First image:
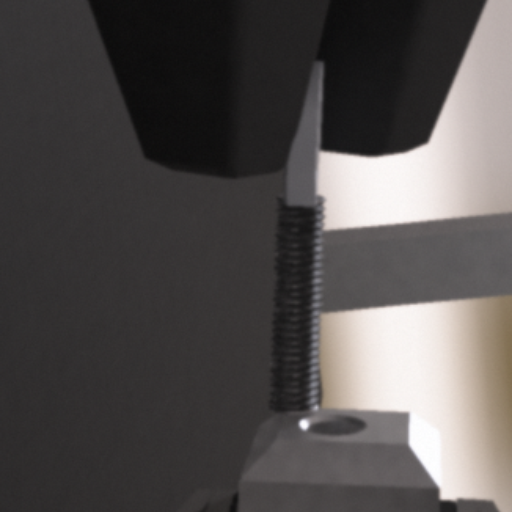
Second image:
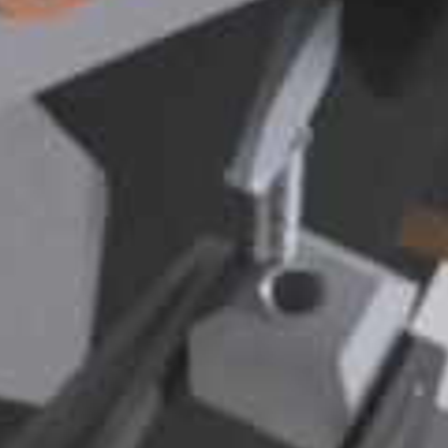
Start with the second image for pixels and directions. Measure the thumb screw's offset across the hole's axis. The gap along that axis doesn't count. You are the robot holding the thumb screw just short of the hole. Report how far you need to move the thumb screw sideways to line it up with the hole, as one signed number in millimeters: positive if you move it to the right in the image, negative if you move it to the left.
+2.1 mm

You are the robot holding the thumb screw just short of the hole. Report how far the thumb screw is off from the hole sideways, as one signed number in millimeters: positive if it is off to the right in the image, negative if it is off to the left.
-2.1 mm

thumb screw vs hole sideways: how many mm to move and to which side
2.1 mm, right

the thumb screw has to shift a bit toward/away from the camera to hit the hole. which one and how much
toward, 3.5 mm

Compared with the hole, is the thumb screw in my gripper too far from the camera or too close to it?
It's too far from the camera.

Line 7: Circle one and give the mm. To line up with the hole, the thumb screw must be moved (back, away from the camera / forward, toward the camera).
Forward, toward the camera, 3.5 mm
